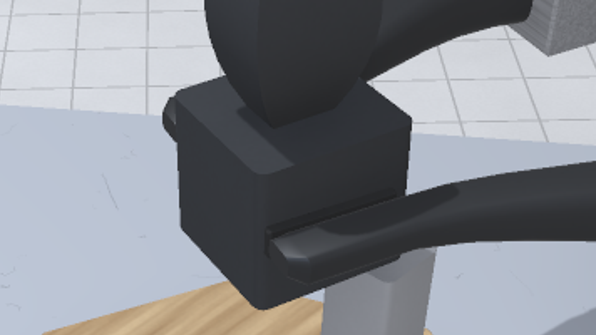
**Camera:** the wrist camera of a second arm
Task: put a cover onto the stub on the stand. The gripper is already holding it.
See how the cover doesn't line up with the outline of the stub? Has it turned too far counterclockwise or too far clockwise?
clockwise

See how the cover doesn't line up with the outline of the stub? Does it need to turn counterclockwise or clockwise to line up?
counterclockwise

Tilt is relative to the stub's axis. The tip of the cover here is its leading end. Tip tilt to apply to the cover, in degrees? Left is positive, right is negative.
+2°

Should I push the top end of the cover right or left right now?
Right

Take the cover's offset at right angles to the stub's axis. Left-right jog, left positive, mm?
-13.5 mm

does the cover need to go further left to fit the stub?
no

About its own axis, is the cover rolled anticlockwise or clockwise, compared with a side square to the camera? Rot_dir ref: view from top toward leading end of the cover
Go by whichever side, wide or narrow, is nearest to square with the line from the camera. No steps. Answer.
anticlockwise

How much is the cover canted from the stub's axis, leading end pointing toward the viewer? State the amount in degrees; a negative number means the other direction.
+1

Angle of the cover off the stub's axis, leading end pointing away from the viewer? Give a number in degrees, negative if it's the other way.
-1
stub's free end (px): (382, 247)
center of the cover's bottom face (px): (287, 241)
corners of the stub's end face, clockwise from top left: (323, 248), (375, 212), (441, 247), (389, 285)
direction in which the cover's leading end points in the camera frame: [0.07, 0.76, 0.65]
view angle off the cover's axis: 53 degrees
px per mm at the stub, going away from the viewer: 4.3
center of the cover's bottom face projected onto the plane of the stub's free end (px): (287, 248)
